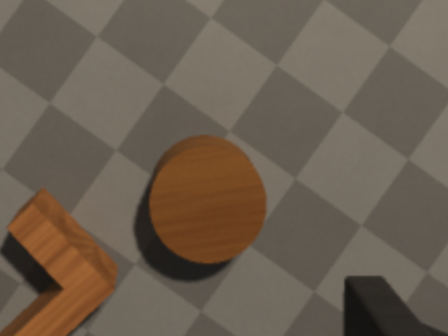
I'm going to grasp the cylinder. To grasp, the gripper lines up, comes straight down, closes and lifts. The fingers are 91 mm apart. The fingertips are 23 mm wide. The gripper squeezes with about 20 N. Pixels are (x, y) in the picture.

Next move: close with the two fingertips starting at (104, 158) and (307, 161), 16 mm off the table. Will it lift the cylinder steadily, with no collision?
Yes.
